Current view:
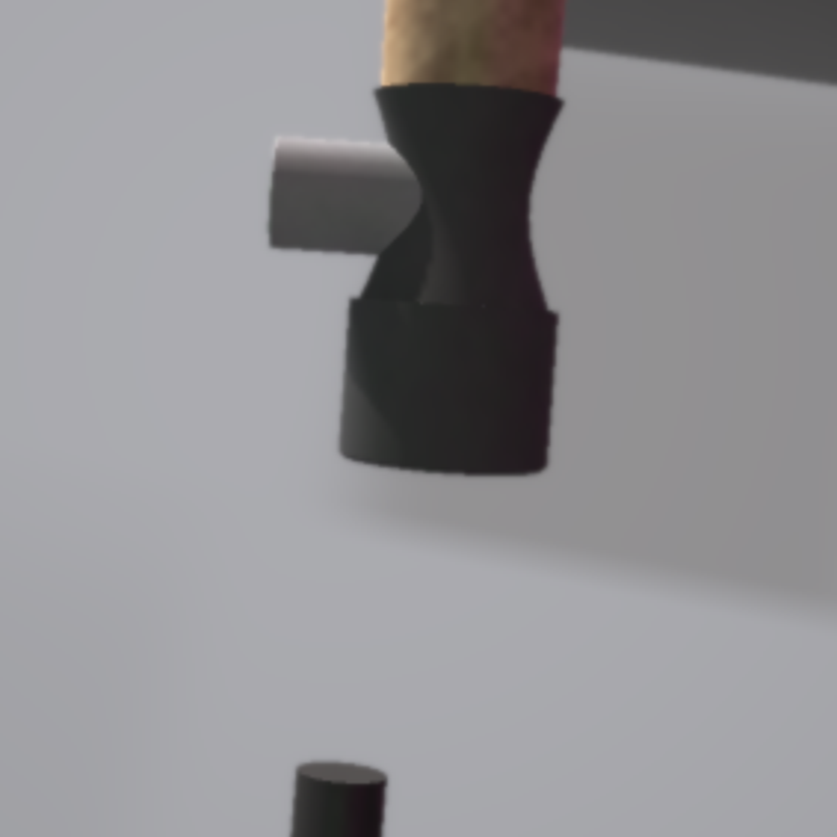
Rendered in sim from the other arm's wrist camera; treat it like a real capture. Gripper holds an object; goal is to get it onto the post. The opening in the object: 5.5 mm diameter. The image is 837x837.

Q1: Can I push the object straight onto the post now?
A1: No. Swing the object's tail end 5 deg farther from the camera, pivoting on its leading end. Shift the object 4 mm left. Then guide it straight on.
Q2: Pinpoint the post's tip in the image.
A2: [341, 772]
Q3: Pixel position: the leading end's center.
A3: [442, 462]
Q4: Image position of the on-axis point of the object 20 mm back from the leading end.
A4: [467, 111]
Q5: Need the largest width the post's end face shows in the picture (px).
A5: 92 px
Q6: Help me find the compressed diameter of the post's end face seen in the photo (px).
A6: 20 px
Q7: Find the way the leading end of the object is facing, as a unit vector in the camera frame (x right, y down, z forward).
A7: [-0.07, 1.00, 0.03]
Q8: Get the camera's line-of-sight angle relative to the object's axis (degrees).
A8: 84 deg
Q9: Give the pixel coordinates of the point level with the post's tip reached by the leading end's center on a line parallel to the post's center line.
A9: [416, 780]
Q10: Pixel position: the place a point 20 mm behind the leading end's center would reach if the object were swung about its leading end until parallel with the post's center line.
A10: [469, 117]
